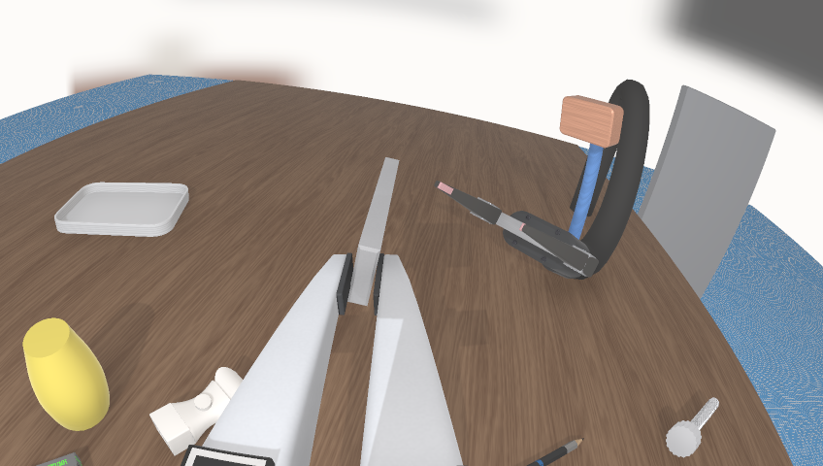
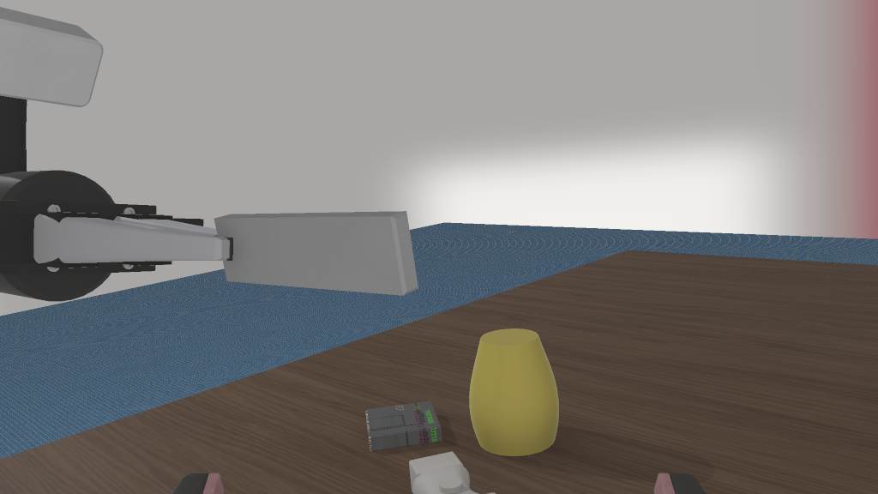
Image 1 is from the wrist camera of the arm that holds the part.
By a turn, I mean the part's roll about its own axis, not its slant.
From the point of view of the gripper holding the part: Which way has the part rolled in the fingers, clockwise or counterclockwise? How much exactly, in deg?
clockwise, 13.8°
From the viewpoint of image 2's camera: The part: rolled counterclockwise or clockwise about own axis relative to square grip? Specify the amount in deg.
counterclockwise, 13.8°
